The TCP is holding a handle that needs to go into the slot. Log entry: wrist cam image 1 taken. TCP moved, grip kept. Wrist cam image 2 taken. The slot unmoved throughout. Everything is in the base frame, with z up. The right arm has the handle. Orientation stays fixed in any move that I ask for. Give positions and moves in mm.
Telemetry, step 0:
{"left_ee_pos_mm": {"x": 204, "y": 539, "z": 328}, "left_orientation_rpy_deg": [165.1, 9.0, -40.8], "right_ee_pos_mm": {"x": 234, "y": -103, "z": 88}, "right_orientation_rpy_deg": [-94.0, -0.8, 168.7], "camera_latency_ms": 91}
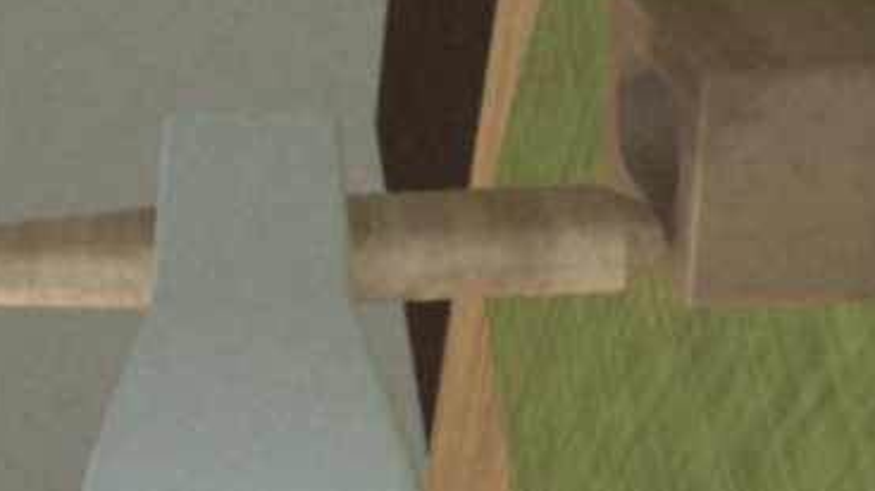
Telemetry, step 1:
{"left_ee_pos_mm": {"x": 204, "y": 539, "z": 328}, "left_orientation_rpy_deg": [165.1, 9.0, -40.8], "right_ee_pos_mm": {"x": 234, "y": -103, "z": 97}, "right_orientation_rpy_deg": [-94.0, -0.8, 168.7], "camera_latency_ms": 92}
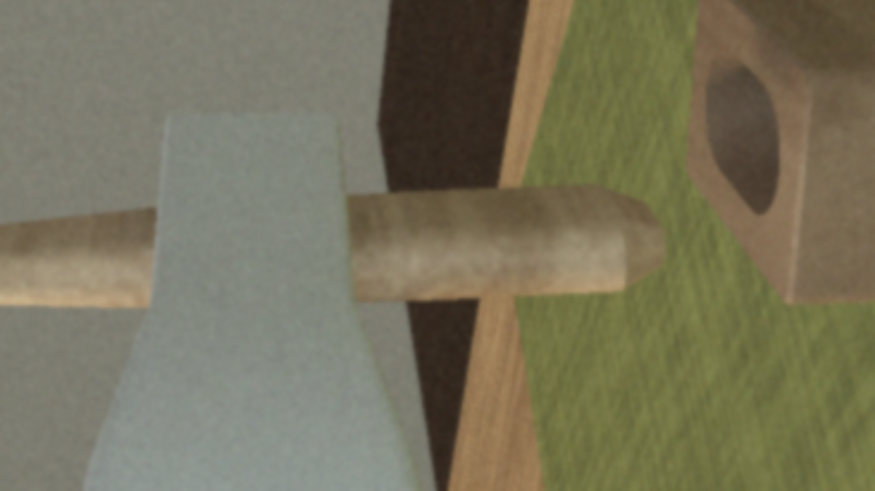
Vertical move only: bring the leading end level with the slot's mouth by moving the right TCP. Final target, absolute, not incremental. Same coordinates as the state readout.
{"x": 234, "y": -103, "z": 87}
